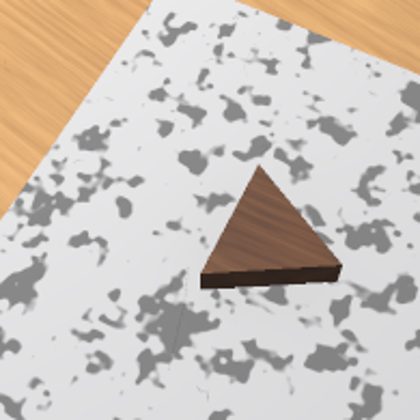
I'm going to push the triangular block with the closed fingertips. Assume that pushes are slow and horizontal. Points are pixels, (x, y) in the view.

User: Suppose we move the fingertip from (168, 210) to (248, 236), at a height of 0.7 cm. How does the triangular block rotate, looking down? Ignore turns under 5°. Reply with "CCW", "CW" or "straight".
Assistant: straight
